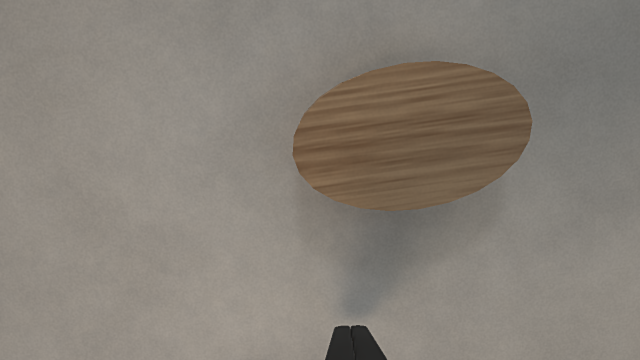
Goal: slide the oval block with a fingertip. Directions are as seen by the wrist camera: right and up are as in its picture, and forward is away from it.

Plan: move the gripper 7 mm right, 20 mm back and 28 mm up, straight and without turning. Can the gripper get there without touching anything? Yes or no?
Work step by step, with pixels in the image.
Path of the gripper's tip: (350, 333) to (385, 244)
Height above the table: 8 mm to 22 mm
Nothing is in the way.
Answer: Yes
